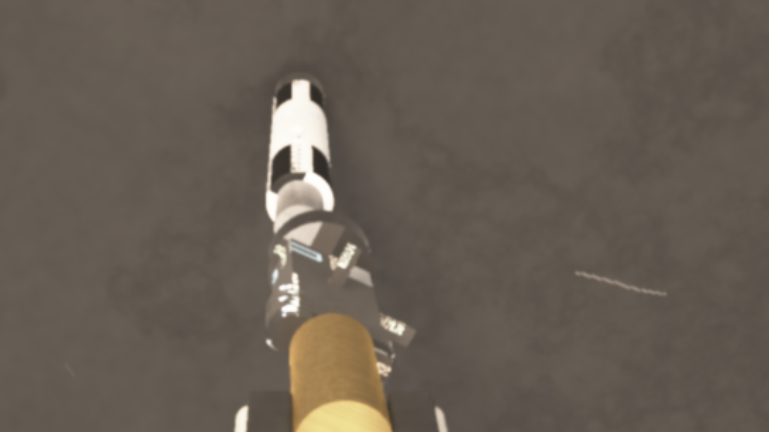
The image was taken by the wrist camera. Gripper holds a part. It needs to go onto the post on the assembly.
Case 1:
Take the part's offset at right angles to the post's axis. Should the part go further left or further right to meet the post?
left

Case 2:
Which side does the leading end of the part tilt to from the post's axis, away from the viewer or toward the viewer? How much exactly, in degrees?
Away, 3 degrees

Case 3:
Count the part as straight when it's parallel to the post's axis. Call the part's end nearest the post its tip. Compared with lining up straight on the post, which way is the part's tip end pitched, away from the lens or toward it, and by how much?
Away from the lens, 3°

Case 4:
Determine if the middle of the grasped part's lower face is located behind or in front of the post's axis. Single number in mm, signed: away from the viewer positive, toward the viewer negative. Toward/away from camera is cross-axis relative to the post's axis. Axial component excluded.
-2.4

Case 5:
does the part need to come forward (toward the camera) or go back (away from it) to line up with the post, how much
back, 2.4 mm

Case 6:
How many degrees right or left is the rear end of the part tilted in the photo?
2° right.

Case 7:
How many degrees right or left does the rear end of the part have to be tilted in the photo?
2° left.

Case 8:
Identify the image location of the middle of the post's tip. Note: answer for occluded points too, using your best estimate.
(300, 229)

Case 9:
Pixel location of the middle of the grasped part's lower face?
(319, 257)

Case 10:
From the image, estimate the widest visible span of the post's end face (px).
51 px

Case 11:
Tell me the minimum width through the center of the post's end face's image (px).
47 px

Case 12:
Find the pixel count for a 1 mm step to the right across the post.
4.3

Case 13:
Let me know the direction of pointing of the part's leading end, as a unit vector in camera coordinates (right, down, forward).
[-0.03, -0.37, 0.93]

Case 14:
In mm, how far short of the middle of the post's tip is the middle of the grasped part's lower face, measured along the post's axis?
21.9 mm

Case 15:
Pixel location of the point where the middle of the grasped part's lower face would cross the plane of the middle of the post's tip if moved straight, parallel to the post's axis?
(317, 219)
